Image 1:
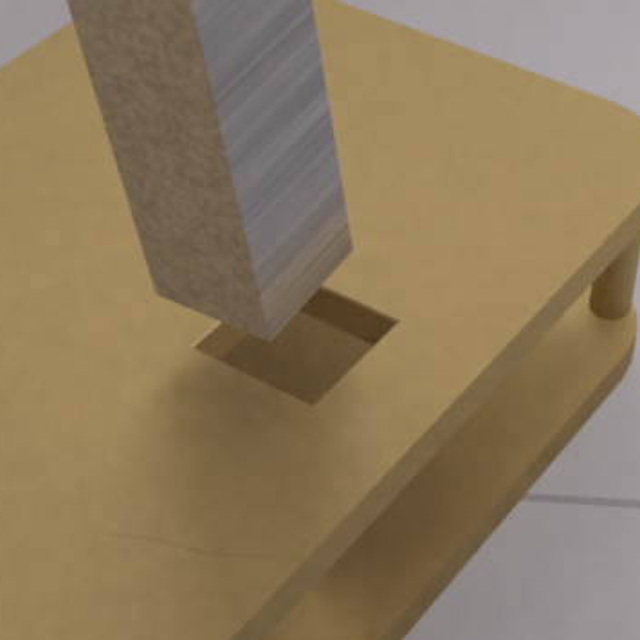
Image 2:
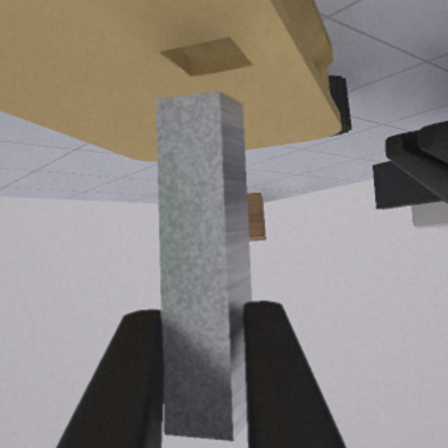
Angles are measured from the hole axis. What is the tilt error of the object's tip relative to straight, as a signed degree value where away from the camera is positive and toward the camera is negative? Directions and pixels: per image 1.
+3°
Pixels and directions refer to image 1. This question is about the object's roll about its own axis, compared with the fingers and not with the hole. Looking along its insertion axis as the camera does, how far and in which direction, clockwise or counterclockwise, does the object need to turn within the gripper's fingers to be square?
It needs to turn 18° clockwise in the fingers.
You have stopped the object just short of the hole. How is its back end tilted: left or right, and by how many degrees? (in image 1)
Left, 7°
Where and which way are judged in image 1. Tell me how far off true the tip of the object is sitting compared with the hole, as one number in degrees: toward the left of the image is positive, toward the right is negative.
-7°
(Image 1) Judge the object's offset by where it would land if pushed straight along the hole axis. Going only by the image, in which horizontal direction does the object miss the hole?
Leftward
